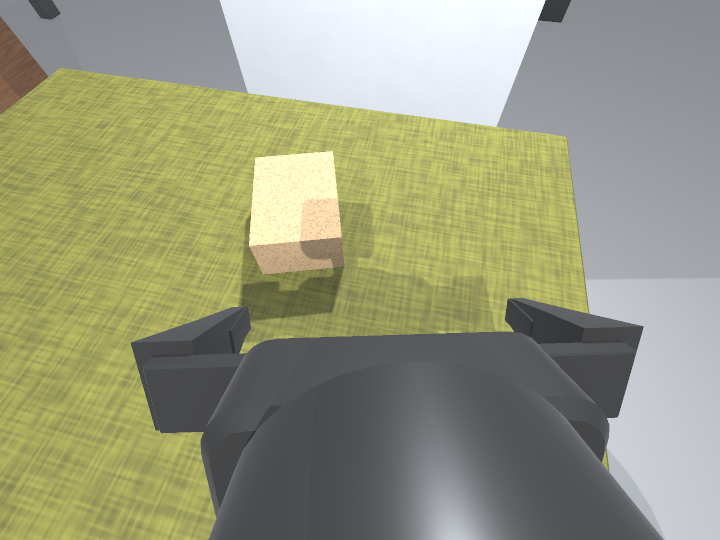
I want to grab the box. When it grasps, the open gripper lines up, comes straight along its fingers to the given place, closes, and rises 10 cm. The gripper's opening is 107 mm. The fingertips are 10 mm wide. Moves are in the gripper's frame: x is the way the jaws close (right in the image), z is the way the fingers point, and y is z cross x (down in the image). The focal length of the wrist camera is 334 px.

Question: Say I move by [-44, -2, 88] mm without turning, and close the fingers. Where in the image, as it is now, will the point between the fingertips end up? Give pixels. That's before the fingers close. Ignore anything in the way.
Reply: [302, 253]

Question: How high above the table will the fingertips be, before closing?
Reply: 11 mm

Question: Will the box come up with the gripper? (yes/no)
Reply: yes
